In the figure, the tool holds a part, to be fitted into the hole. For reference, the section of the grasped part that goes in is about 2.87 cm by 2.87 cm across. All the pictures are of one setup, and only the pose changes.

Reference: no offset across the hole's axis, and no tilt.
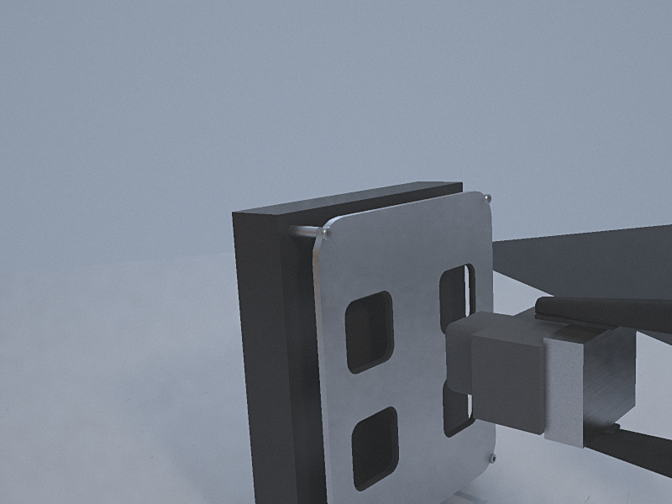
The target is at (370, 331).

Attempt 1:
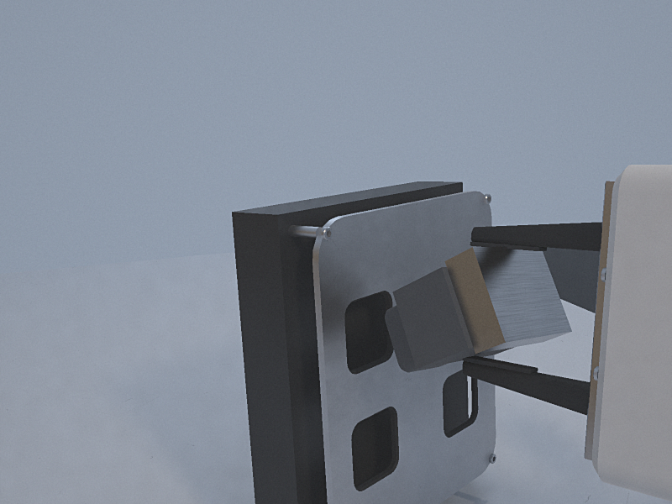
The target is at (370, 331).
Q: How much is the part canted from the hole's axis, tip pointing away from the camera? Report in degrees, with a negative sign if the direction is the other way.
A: 10

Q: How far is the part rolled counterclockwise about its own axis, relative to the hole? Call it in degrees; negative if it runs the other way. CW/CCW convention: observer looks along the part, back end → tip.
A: -10

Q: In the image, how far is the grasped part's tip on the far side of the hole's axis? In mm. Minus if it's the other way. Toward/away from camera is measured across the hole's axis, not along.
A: 2.4

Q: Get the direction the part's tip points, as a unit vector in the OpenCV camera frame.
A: [-0.63, 0.38, 0.68]

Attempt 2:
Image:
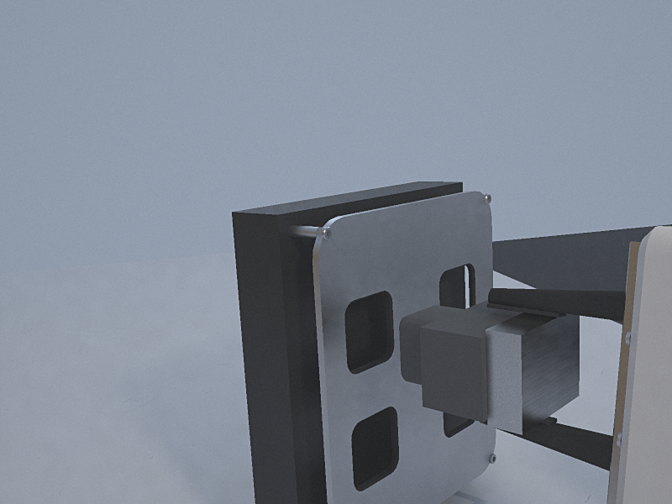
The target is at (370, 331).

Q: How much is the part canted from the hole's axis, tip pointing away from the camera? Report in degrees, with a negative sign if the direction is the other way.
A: 0

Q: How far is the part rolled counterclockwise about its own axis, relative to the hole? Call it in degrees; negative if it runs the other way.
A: 0

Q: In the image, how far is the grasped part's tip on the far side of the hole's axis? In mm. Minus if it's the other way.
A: -1.7

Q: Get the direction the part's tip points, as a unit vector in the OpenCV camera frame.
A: [-0.74, -0.08, 0.67]

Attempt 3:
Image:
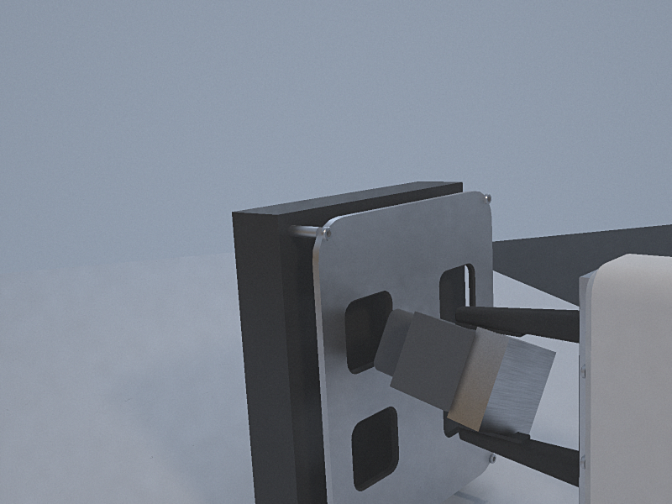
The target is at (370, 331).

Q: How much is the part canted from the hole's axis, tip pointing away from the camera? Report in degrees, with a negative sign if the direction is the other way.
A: -3

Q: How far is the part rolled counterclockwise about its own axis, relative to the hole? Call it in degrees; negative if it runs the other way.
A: -23

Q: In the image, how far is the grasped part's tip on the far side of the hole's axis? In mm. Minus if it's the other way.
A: 4.2

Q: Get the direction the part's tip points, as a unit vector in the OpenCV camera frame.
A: [-0.73, -0.24, 0.64]

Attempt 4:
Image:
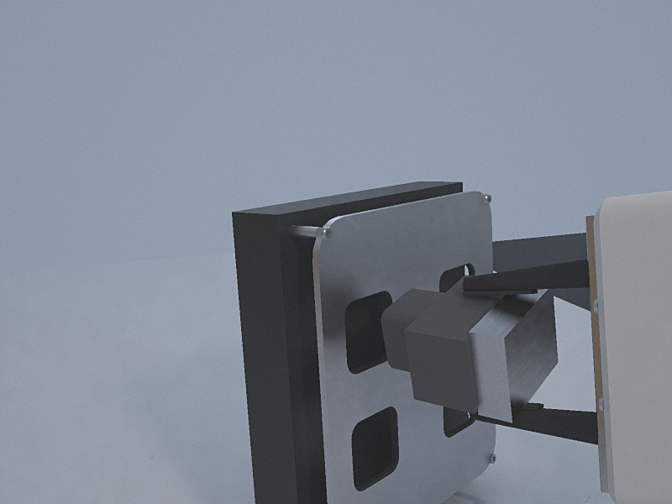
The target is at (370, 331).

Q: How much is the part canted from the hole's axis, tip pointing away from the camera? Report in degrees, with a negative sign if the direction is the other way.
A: -5

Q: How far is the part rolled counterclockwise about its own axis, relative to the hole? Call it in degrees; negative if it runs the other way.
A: 13

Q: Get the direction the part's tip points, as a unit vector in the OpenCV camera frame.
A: [-0.79, -0.09, 0.60]

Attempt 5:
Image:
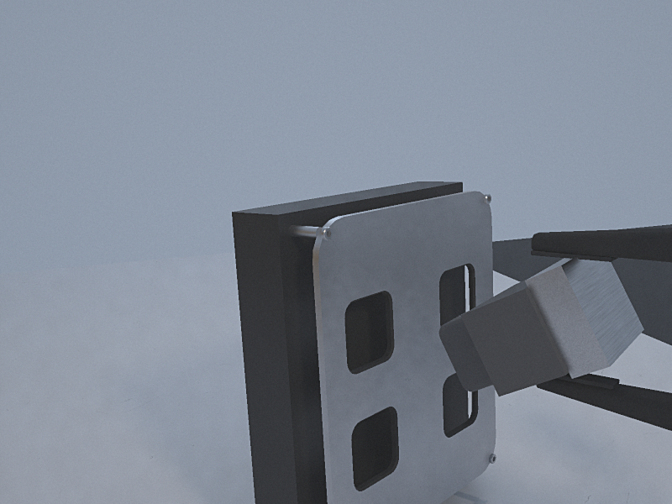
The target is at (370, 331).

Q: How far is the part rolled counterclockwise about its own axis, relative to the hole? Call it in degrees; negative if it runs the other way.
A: 2

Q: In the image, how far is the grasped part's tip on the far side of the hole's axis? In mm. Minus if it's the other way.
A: -3.4

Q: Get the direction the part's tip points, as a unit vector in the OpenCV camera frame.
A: [-0.71, 0.38, 0.59]

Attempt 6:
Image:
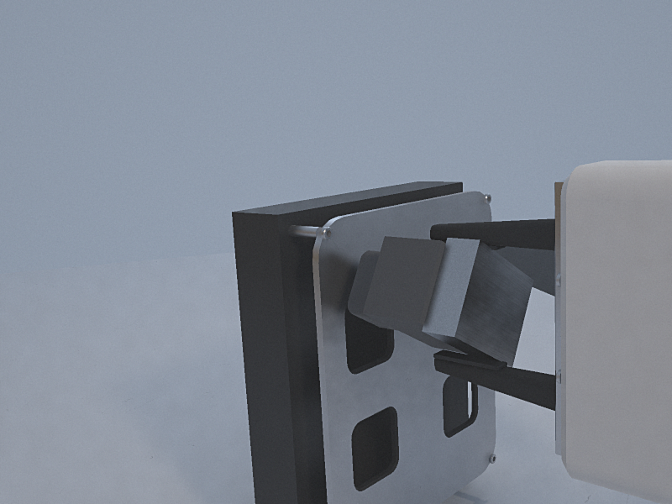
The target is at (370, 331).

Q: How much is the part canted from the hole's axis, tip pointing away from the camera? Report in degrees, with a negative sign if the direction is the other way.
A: 0

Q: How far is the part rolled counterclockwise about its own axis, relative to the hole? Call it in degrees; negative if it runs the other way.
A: -30

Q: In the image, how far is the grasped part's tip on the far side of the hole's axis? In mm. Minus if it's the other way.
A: -14.4

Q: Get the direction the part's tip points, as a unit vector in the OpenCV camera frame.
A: [-0.74, -0.08, 0.67]

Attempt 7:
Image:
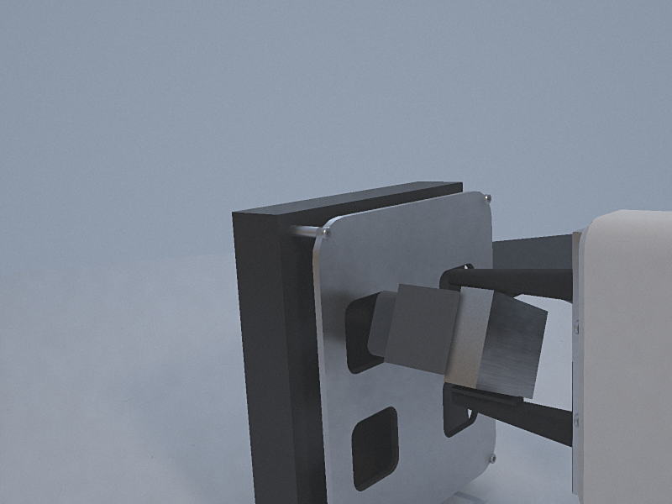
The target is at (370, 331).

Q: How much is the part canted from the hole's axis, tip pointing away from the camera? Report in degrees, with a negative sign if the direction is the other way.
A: 0

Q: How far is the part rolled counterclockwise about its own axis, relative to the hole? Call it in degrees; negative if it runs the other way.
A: -23

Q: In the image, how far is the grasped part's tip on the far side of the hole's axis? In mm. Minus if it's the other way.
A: -1.1

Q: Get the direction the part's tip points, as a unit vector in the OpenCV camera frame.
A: [-0.74, -0.08, 0.67]
